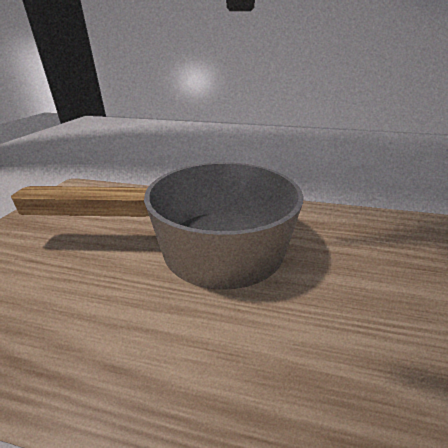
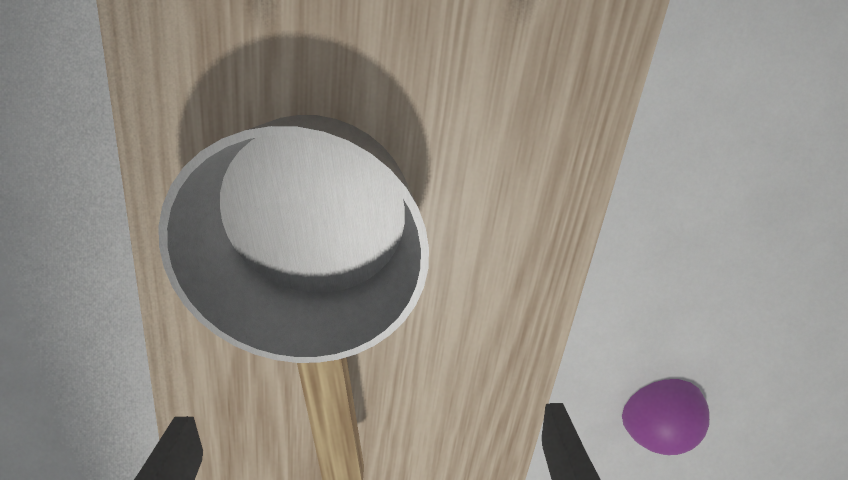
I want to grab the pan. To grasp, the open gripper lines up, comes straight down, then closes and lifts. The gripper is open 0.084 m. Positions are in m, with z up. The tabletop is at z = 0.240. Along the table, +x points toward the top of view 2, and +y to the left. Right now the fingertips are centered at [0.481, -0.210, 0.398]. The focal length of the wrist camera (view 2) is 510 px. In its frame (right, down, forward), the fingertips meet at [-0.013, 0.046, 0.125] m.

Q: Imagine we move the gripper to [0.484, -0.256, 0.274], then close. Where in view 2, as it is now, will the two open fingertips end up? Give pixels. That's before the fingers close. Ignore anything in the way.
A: [395, 216] and [576, 211]

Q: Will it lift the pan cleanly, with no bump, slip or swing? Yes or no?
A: Yes

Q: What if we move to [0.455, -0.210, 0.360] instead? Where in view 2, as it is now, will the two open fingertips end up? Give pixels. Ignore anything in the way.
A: [254, 402] and [507, 393]

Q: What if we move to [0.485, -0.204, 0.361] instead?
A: [221, 328] and [497, 320]

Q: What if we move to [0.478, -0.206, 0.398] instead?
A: [188, 442] and [530, 430]

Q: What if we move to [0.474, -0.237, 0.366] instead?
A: [330, 367] and [603, 358]

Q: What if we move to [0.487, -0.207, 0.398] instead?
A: [184, 414] and [537, 401]

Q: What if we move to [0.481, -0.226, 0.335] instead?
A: [309, 293] and [545, 286]
